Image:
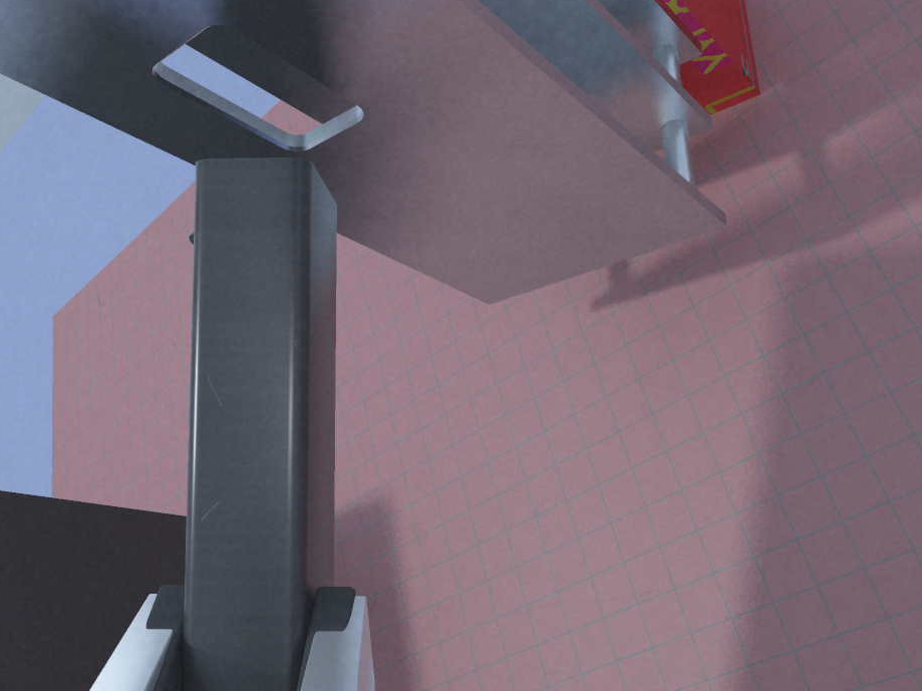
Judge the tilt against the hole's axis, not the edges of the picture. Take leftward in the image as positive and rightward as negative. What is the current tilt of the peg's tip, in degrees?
3°

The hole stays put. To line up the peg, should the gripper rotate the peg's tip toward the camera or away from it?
Rotate the tip 14° away from the camera.

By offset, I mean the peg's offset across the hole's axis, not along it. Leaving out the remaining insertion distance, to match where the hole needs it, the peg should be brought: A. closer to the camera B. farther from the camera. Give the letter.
A

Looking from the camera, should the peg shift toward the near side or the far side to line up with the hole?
Near side

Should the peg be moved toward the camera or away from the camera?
toward the camera

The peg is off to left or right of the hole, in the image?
Right

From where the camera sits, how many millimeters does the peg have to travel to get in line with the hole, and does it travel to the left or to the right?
2.3 mm, to the left
